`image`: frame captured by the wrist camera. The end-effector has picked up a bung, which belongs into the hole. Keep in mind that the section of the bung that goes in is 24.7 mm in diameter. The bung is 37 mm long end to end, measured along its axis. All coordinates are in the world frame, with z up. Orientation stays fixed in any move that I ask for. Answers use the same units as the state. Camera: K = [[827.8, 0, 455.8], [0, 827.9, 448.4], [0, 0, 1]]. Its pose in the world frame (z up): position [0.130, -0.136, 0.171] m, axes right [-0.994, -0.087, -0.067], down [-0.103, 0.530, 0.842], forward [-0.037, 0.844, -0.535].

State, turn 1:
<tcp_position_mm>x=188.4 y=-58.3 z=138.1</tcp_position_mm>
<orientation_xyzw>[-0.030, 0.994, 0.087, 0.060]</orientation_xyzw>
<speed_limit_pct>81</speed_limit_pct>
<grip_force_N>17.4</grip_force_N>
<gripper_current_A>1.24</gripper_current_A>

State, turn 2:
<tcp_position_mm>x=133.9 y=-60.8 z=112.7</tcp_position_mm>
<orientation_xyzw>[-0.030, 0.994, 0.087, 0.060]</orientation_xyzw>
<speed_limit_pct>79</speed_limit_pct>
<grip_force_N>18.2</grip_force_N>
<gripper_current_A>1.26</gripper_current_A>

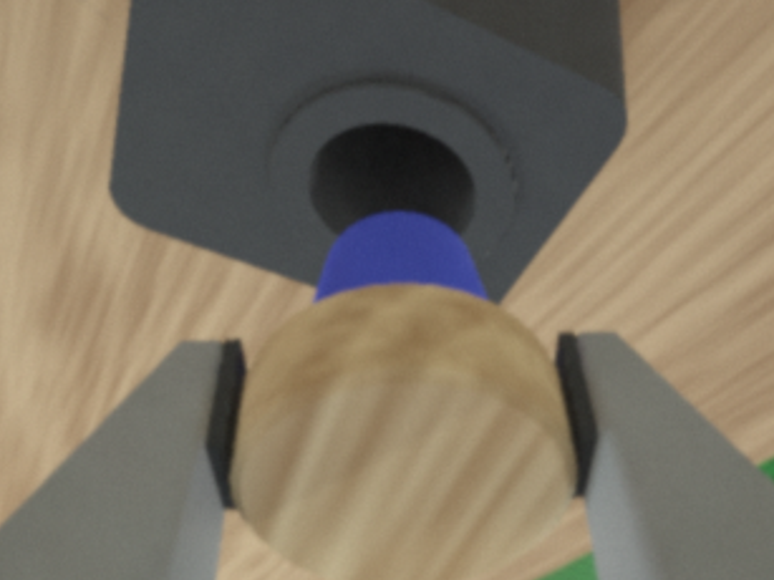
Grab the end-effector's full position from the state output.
x=133.9 y=-60.8 z=112.7
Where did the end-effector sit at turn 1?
x=188.4 y=-58.3 z=138.1
